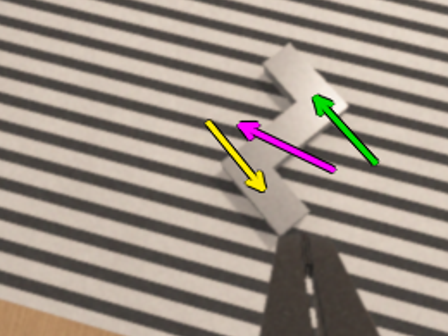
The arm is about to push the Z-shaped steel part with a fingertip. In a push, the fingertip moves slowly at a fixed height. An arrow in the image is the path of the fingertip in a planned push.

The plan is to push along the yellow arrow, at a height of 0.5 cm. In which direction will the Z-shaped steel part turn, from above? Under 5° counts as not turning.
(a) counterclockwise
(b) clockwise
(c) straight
a

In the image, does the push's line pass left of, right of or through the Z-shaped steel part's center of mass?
Left of it

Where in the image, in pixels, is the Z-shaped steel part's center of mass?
(284, 137)

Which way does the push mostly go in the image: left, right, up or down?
down

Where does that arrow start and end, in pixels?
From (208, 122) to (262, 188)
